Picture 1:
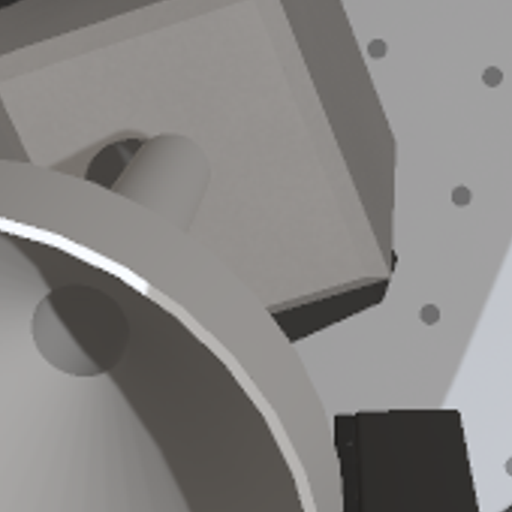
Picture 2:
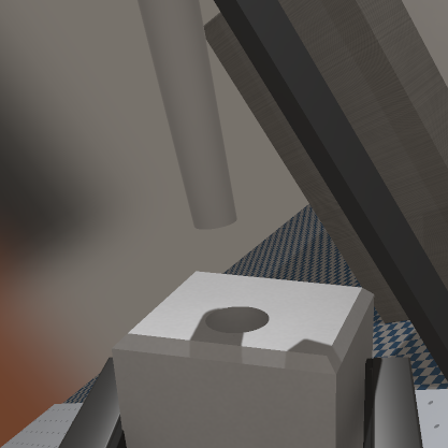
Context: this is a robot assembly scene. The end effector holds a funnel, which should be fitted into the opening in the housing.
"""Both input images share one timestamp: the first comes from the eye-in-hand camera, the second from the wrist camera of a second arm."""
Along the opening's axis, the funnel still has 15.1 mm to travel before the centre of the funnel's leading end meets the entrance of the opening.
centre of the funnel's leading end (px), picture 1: [171, 170]
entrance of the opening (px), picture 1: [136, 185]
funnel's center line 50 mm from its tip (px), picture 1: [59, 368]
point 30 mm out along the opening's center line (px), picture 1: [98, 320]
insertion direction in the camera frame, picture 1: [0.05, -0.48, 0.88]
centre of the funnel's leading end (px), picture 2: [215, 222]
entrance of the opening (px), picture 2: [237, 319]
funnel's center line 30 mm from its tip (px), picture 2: [179, 52]
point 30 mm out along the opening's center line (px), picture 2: [228, 155]
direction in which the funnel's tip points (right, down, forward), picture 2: [0.11, 0.90, 0.42]
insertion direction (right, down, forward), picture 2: [-0.03, 0.91, 0.42]
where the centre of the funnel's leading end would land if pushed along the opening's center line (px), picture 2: [220, 297]
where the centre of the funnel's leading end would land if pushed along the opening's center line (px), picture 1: [186, 110]
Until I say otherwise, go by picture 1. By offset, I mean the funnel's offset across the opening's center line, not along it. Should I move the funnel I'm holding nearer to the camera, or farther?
I should move it farther.
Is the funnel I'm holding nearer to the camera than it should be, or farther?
It's nearer than it should be.
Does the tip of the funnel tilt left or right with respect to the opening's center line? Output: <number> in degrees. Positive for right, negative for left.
5.8
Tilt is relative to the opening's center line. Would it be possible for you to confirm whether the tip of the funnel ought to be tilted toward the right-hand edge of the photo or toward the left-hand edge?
It ought to be tilted toward the left-hand edge.
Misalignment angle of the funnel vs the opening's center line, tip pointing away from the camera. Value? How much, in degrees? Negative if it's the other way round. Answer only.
5.8
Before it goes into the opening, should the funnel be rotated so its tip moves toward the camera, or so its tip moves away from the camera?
It should be rotated so its tip moves toward the camera.
